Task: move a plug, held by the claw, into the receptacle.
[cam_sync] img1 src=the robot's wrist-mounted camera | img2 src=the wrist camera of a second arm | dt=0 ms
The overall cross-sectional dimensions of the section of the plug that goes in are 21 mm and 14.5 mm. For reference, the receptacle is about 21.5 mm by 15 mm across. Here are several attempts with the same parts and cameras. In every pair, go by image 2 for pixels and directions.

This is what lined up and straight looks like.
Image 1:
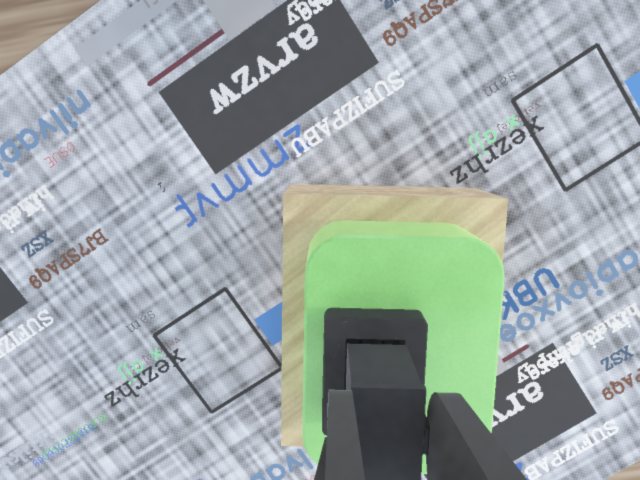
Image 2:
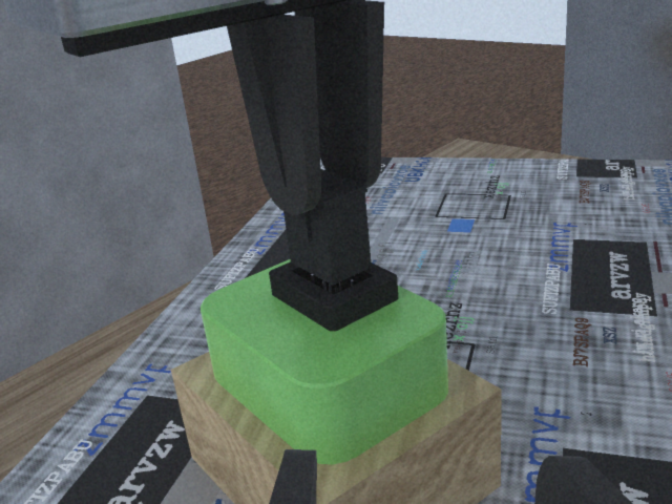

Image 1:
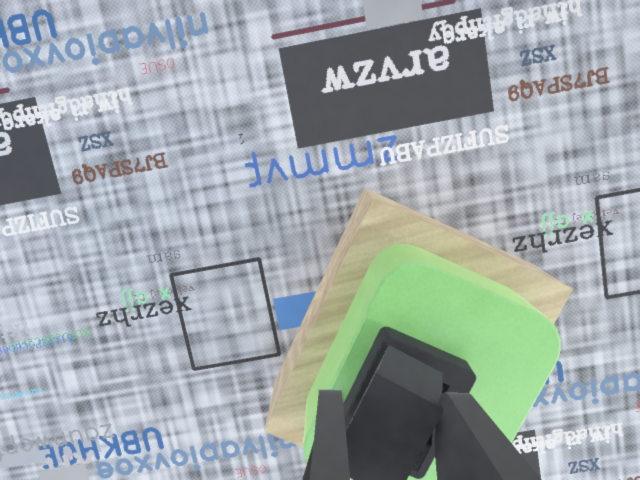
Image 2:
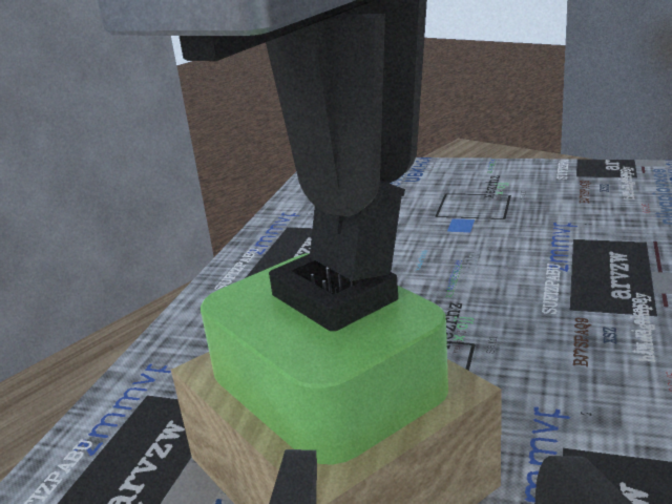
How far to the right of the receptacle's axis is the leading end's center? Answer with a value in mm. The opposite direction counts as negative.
5.6
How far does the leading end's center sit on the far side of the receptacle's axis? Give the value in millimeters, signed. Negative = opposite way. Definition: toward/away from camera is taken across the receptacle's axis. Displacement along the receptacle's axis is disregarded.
-0.6
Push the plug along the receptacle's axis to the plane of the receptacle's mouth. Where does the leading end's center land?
(349, 272)
